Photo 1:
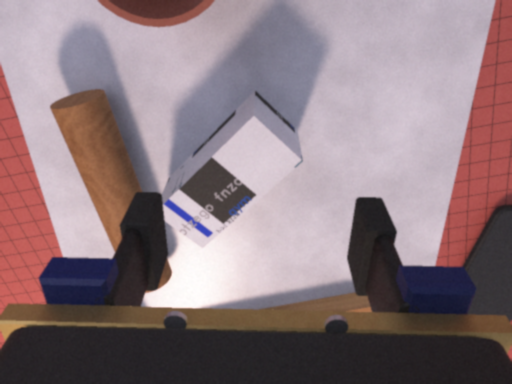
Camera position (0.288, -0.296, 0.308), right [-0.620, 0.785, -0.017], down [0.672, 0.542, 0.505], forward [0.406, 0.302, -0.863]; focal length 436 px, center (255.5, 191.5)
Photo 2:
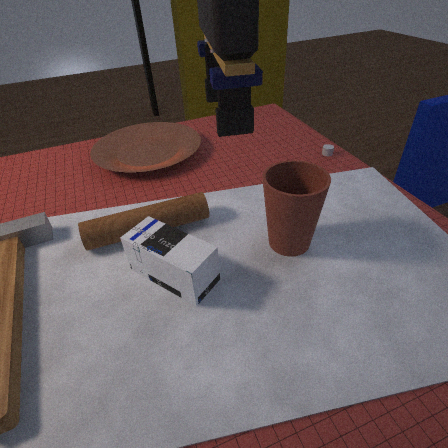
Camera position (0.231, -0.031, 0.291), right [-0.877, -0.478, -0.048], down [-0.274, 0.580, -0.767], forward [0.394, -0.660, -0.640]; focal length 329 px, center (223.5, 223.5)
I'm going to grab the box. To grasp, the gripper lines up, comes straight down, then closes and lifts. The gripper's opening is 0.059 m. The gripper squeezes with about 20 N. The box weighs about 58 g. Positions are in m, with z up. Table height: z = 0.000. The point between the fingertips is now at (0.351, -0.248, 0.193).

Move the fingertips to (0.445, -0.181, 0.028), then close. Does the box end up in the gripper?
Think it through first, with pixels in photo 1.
Open fingertips: (215, 225) and (291, 227)
Their height above the table: 0.028 m
Way in: a finger hits the box at (201, 230).
Answer: No.

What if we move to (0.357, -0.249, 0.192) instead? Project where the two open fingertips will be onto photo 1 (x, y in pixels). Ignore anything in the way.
(153, 231) and (334, 236)

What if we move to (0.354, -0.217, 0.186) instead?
(237, 261) and (403, 265)
